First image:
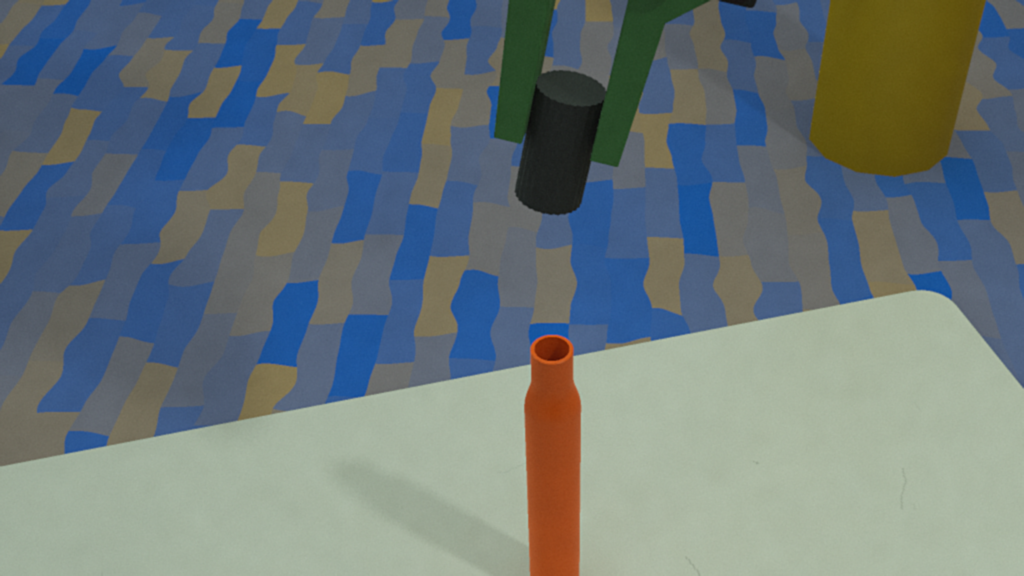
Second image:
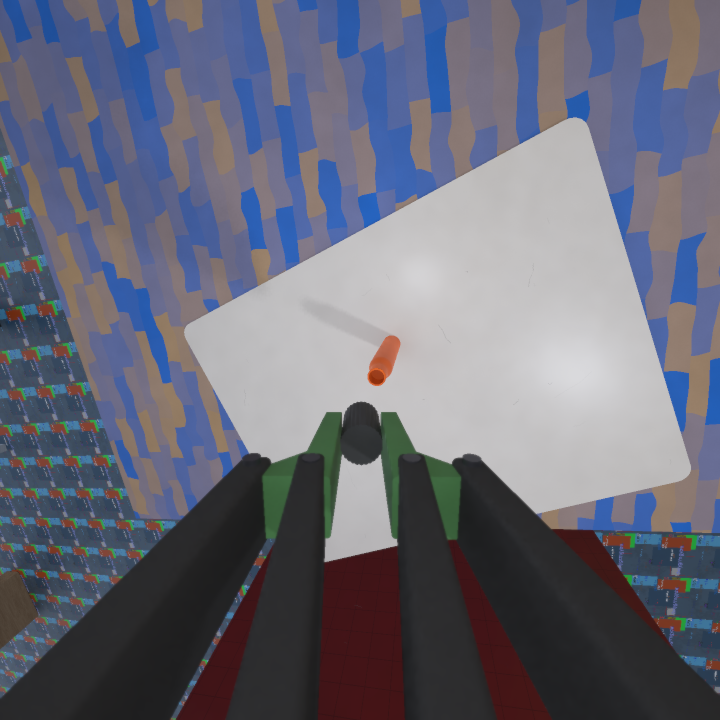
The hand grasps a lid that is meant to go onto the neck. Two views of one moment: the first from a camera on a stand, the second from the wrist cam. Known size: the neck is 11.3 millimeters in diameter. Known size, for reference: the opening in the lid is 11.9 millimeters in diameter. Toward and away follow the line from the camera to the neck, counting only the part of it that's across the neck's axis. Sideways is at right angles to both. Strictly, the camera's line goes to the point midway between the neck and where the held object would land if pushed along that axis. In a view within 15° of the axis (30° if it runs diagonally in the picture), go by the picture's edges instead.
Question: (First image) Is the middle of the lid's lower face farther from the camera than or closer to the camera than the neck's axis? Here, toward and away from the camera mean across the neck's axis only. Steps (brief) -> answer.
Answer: The first image: leading end at [548, 195], neck at [551, 348]
The second image: leading end at [361, 418], neck at [376, 377]
Let g be the gap along the axis, d the offset away from the first image's camera, and s the offset to the right in the first image
s ≈ -0.4 mm
In the first image it looks 35.2 mm out along the axis: 0.73 g + 0.69 d = 35.2
In the second image it looks 19.5 mm out along the axis: 0.32 g - 0.79 d - 0.52 s = 19.5
Solving: g = 51.6 mm, d = -3.5 mm
Answer: Closer

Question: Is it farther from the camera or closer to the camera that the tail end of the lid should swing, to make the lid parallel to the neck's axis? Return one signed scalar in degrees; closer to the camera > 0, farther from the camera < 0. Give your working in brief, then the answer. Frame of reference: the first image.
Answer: Leading end at [548, 195]
20 mm back along its center line: [564, 120]
If it were straight, that would be at [547, 121]
The difference has a component of 2.4 px farther from the camera
At about 2.48 px/mm, that's 2.4 / 2.48 = 1.0 mm
Its tail end leans asin(1.0 / 20) = 3° that way, so its leading end points closer to the camera
Answer: 3

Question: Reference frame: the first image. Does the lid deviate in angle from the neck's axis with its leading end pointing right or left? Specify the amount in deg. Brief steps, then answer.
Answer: Leading end at [548, 195]
20 mm back along its center line: [564, 120]
If it were straight, that would be at [547, 121]
The difference has a component of 17.3 px right
At about 4.56 px/mm, that's 17.3 / 4.56 = 3.8 mm
Its tail end leans asin(3.8 / 20) = 11° that way, so its leading end points left
Answer: Left, 11°
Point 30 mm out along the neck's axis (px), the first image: [550, 259]
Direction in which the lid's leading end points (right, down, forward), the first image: [-0.16, 0.78, 0.61]
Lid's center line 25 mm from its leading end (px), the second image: [361, 441]
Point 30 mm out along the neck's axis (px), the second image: [368, 394]
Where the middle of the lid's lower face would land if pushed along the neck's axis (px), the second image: [376, 382]
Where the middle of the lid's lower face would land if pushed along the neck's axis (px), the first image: [550, 357]
